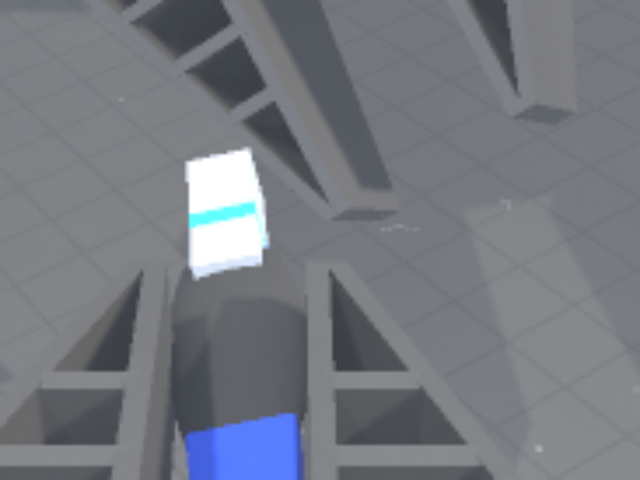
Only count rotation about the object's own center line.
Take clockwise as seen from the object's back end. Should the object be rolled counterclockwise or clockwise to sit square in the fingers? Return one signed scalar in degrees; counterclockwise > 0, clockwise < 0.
-12

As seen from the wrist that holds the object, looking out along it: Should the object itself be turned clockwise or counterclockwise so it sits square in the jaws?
Clockwise

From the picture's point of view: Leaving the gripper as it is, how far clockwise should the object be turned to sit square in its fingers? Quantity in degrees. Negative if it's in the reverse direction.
12
